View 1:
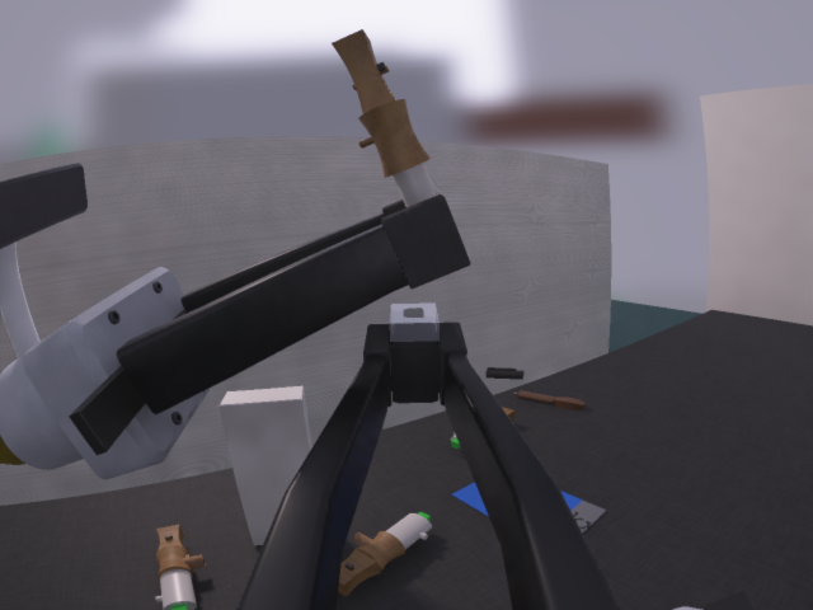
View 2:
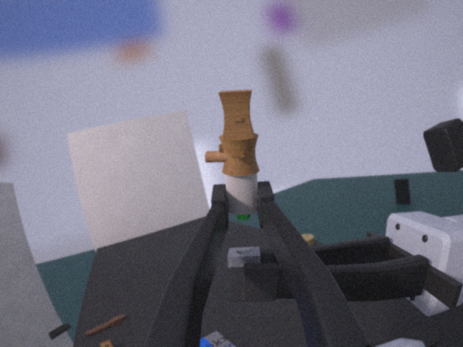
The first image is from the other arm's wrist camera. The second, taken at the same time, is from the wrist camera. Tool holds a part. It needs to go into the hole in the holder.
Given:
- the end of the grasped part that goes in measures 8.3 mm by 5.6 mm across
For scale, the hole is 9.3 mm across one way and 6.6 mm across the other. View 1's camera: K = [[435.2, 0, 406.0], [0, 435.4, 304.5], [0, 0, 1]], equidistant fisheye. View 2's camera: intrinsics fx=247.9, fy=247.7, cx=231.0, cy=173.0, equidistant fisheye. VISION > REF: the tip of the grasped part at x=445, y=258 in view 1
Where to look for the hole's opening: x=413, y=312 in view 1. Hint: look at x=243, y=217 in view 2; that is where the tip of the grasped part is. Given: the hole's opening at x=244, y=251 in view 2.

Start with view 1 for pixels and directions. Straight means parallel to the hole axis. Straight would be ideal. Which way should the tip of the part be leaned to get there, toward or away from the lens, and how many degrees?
Toward the lens, 2°
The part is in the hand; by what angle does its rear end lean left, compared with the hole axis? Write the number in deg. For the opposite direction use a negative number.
21
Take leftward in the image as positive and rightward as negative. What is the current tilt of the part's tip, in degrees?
-21°
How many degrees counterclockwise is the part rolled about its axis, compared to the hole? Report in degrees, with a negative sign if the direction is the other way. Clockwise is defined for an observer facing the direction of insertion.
-4
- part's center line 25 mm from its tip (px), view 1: x=416, y=188
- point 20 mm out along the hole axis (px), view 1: x=412, y=255
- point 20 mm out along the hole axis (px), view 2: x=242, y=219
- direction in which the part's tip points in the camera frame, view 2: [0.07, 0.92, 0.40]
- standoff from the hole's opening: 18.9 mm
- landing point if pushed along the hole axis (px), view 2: x=245, y=246
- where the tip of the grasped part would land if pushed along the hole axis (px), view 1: x=444, y=312
